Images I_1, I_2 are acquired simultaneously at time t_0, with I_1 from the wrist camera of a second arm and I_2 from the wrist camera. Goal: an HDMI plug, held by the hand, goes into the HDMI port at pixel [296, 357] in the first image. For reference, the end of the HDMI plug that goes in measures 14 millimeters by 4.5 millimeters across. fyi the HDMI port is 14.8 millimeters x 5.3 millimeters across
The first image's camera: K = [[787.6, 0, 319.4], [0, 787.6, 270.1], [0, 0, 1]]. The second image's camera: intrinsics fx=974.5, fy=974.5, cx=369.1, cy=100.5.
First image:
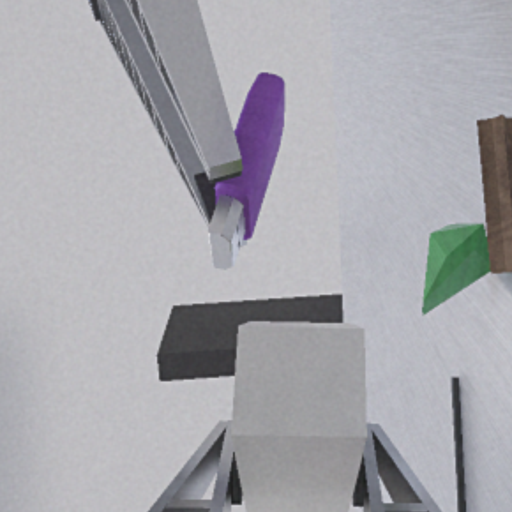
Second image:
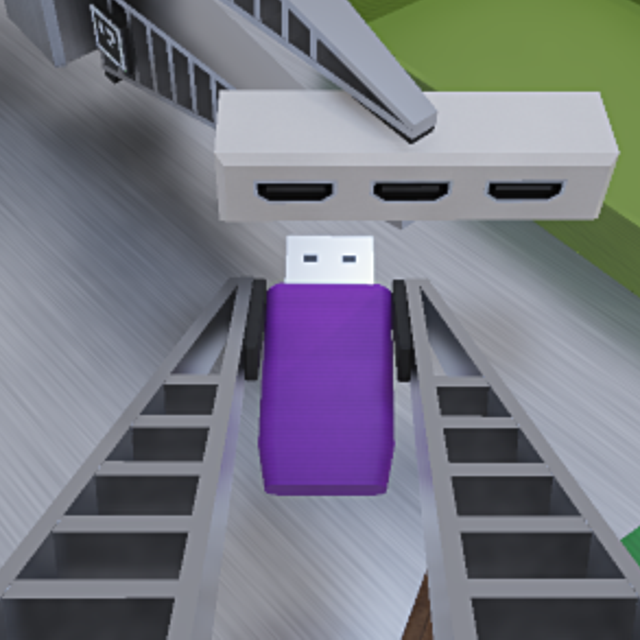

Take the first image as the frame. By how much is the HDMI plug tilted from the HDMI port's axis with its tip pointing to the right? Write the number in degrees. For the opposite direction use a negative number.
-12
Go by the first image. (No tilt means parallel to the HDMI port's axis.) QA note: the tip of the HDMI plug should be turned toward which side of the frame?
Right
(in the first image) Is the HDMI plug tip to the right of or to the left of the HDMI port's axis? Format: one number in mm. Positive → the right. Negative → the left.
-15
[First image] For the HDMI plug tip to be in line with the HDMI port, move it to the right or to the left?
Right
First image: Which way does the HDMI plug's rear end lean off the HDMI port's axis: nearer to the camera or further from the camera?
Nearer
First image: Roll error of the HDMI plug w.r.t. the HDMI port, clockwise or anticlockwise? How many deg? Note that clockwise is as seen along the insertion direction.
Anticlockwise, 1 degree
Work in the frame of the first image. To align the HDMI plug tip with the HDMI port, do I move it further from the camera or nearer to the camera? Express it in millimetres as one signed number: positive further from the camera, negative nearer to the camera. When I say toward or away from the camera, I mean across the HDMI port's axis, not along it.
-7
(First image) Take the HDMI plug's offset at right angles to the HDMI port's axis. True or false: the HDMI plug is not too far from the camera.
False
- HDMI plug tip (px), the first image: (221, 253)
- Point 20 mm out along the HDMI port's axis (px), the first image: (299, 259)
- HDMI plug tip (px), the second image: (330, 241)
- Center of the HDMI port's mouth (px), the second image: (295, 192)
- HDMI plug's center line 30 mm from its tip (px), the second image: (326, 423)
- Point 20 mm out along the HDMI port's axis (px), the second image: (295, 275)
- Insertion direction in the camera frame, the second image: [-0.05, -0.68, 0.73]
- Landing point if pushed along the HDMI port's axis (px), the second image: (326, 136)
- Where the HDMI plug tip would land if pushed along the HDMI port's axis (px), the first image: (211, 369)
